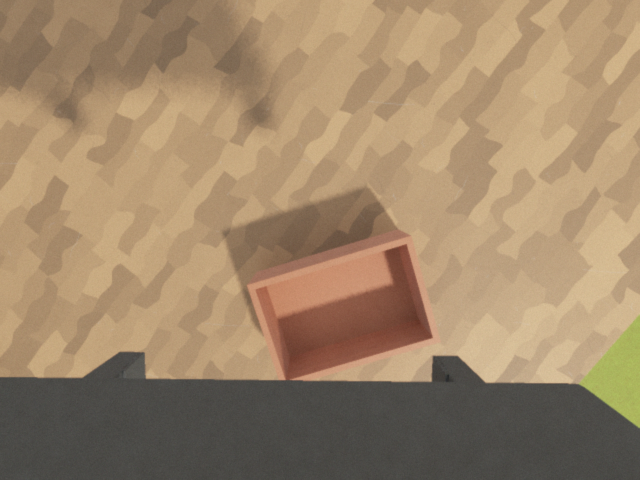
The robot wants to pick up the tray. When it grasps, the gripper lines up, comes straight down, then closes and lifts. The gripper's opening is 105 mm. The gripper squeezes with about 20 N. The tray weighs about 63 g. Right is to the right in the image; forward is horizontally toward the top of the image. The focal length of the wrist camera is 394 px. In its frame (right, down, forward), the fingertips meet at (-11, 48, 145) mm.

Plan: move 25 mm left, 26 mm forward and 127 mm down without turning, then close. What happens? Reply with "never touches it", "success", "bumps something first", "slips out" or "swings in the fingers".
bumps something first

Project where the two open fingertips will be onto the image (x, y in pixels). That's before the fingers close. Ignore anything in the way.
(188, 246) and (343, 248)

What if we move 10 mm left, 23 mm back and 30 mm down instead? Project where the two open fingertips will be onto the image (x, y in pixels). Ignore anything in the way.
(154, 387) and (388, 389)

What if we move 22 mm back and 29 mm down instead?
(176, 386) and (411, 389)

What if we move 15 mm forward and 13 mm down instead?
(158, 317) and (423, 320)

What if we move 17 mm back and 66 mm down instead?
(200, 343) and (395, 345)

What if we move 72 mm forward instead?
(133, 168) and (439, 172)

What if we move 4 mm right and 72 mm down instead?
(209, 309) and (400, 311)

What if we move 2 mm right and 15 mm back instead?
(152, 408) and (434, 411)

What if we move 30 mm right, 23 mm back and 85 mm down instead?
(262, 339) and (440, 341)
